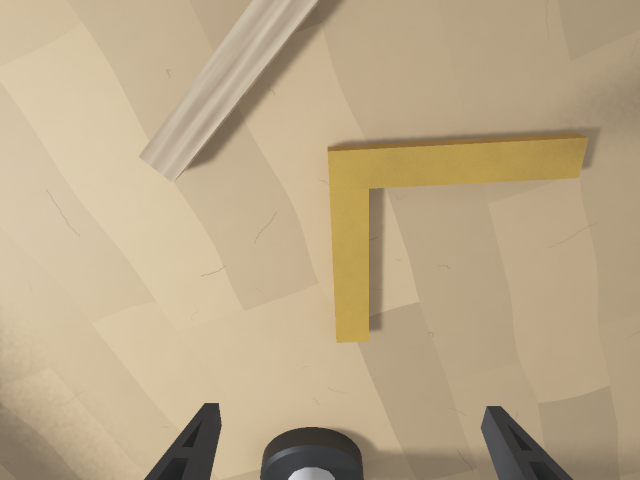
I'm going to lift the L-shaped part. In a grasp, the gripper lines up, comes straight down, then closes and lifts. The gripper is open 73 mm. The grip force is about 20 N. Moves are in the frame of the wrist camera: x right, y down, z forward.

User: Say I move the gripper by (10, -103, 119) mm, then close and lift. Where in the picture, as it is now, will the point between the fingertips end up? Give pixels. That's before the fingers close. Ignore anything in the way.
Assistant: (352, 145)

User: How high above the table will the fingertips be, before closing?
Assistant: 6 mm

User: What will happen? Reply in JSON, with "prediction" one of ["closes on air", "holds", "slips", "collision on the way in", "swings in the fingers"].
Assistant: {"prediction": "collision on the way in"}

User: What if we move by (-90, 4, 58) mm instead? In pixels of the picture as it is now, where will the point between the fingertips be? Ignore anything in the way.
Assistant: (128, 364)

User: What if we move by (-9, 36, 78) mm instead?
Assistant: (319, 419)

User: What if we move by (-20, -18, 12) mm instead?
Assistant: (284, 338)

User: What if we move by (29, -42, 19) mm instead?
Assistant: (438, 261)

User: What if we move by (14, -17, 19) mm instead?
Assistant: (391, 338)

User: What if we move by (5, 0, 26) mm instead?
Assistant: (360, 382)
